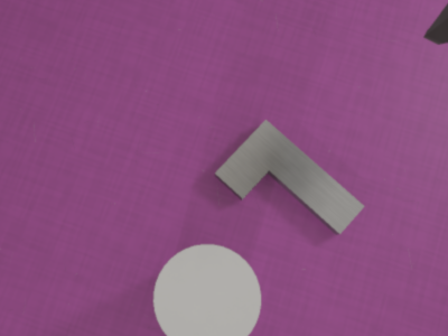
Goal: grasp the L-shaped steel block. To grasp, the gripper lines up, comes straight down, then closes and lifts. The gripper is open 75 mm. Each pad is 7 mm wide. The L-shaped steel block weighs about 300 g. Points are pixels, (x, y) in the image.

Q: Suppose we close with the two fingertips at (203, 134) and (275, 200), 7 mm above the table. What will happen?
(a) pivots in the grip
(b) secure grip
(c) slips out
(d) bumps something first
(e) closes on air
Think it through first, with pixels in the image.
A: Way in: clear.
The fingers overlap it by 3 mm from their tips.
Width at the pads: 28 mm
Once gripped, the pads press on it head-on.
Weight: about 300 g
Center of mass: (287, 176), 35 mm horizontally from the middle of where it's gripped
The pads can hold that.
Answer: b
